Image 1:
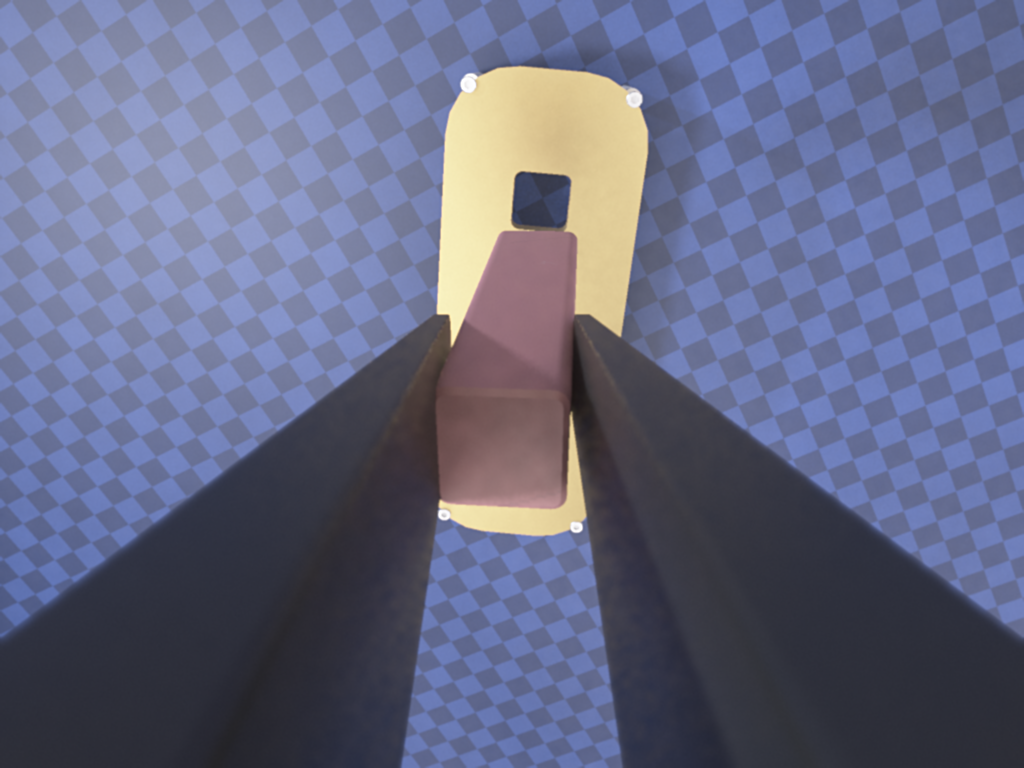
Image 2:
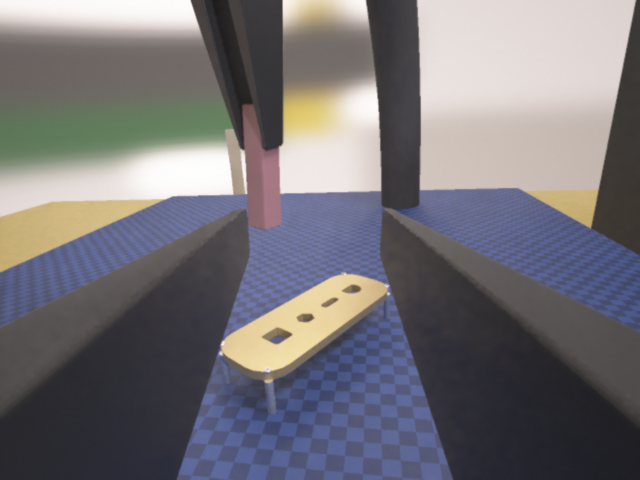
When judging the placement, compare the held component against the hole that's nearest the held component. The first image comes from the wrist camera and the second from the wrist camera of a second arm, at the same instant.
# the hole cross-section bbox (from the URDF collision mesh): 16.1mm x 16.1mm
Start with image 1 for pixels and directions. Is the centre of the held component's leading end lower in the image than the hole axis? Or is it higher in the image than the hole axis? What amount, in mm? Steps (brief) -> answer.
Tip at [537, 269], hole at [541, 202]
Gap along the axis ≈ 77.2 mm
Pushed straight in, it lands at [541, 199]
Its miss has a component of 3.4 px up in the image
Scale that way ≈ 3.63 px/mm
Offset = 3.4 / 3.63 = 0.9 mm
=> Higher, 0.9 mm
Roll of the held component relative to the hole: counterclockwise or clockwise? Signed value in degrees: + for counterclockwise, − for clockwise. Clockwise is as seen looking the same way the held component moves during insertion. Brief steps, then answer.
Across its tip, its midline runs from [501, 268] to [573, 269]
Matched to the hole, that would run from [501, 265] to [572, 272]
So it's rolled about 5° counterclockwise
=> 5
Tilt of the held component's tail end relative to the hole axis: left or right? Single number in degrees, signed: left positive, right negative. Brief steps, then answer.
Tip at [537, 269]
50 mm back along its center line: [514, 382]
If it were straight, that would be at [531, 368]
The difference has a component of 17.3 px left
At about 7.82 px/mm, that's 17.3 / 7.82 = 2.2 mm
Its tail end leans asin(2.2 / 50) = 3° that way, so its tip points right
=> 3
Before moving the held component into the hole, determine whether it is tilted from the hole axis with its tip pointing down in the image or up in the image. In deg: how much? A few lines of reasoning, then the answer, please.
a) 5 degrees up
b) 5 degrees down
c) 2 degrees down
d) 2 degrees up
Tip at [537, 269]
50 mm back along its center line: [514, 382]
If it were straight, that would be at [531, 368]
The difference has a component of 14.2 px down in the image
At about 7.24 px/mm, that's 14.2 / 7.24 = 2.0 mm
Its tail end leans asin(2.0 / 50) = 2° that way, so its tip points up in the image
=> d
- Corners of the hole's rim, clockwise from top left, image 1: [514, 170], [573, 175], [566, 233], [509, 228]
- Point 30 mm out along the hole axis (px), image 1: [539, 223]
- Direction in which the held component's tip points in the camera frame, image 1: [0.09, -0.42, 0.90]
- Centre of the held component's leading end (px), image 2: [265, 225]
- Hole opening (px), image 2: [277, 335]
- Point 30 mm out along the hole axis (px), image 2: [273, 295]
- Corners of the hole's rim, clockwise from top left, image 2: [260, 337], [277, 326], [294, 334], [276, 345]
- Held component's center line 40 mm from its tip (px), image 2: [262, 157]
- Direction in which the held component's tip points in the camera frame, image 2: [-0.01, 0.95, 0.32]
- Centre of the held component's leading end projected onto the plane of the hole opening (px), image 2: [276, 336]
